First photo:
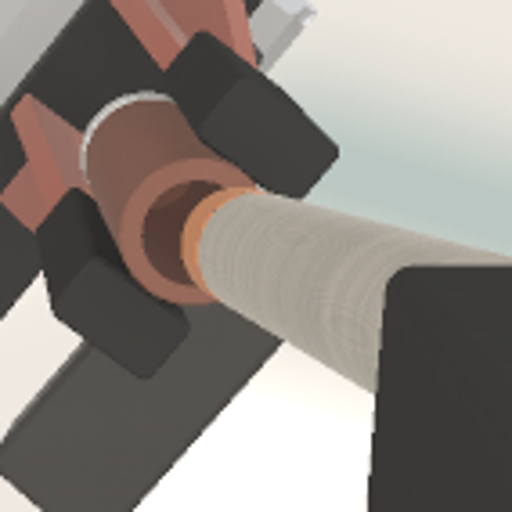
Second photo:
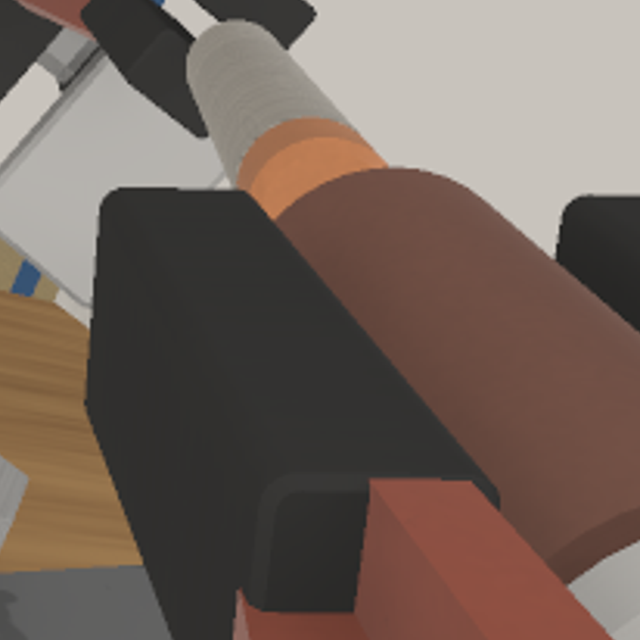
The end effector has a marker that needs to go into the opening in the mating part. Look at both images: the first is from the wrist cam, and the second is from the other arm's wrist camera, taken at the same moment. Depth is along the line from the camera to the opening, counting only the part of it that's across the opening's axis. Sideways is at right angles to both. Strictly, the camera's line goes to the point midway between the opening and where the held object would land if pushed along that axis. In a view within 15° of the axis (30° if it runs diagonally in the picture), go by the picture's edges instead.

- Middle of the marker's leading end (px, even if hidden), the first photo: [237, 244]
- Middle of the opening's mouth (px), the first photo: [196, 233]
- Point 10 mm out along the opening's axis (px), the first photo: [212, 257]
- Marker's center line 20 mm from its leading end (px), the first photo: [284, 264]
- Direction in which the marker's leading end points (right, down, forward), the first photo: [-0.03, -0.04, 1.00]
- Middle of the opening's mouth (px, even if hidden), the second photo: [377, 297]
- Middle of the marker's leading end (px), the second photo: [327, 214]
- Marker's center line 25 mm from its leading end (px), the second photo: [284, 146]
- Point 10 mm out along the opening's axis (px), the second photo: [328, 238]
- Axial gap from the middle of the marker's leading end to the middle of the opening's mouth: 22 mm
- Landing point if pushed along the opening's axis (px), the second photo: [436, 342]
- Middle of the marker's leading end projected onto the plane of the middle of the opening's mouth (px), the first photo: [198, 191]
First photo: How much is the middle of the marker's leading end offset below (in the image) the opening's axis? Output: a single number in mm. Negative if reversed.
-5
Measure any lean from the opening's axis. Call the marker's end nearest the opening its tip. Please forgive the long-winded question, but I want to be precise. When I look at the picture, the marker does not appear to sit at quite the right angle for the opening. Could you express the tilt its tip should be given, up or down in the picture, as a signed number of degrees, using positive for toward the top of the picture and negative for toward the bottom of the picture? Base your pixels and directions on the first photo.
+10.8°
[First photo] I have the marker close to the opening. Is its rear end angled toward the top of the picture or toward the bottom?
Top
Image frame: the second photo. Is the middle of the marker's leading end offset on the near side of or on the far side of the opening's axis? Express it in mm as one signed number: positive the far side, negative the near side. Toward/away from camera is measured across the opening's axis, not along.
5
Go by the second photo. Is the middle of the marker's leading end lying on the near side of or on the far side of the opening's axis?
Far side
